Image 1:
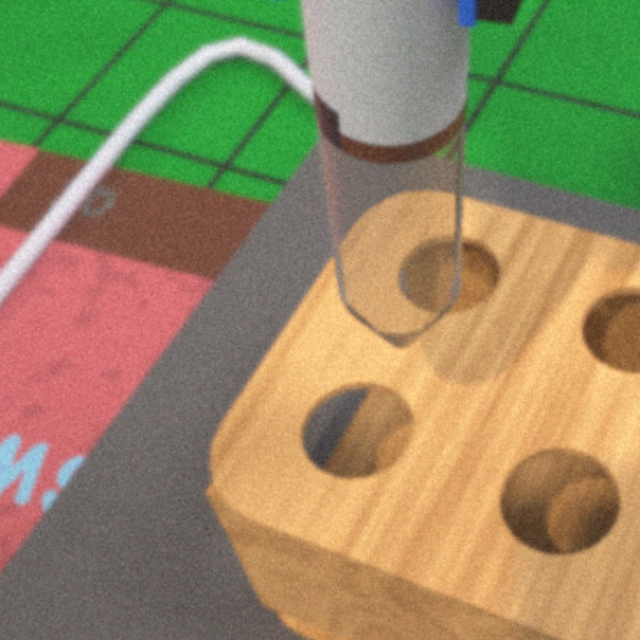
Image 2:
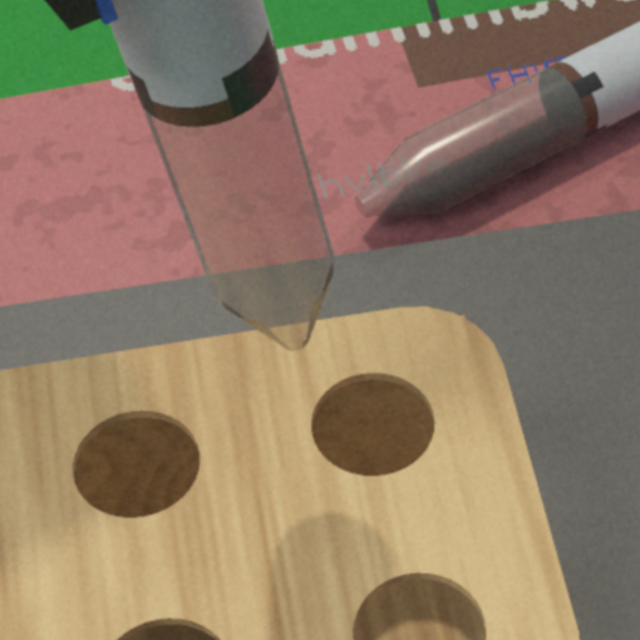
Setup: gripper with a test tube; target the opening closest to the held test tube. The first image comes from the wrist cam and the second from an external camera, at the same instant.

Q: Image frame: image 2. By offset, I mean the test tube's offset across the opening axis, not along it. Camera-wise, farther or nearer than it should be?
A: Nearer
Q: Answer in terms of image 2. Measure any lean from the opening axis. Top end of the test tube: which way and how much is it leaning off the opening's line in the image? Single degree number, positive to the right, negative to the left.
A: -8°
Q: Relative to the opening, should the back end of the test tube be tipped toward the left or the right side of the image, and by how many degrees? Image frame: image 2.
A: Toward the right side, 8 degrees
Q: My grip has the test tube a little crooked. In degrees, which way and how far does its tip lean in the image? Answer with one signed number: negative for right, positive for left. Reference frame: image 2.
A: -8°
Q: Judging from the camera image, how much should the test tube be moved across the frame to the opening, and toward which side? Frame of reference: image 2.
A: 10 mm toward the right
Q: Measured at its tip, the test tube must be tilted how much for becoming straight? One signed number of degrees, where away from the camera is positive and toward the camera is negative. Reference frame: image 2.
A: +2°
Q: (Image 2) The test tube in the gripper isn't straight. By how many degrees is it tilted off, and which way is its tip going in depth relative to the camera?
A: 2°, tip toward the camera
